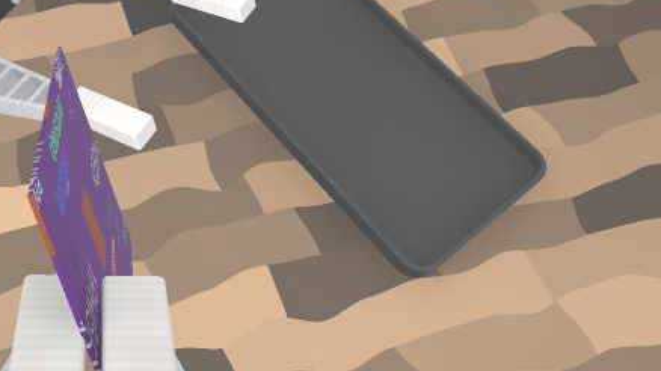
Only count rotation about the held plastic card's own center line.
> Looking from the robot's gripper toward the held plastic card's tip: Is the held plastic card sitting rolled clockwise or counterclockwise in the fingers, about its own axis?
Counterclockwise
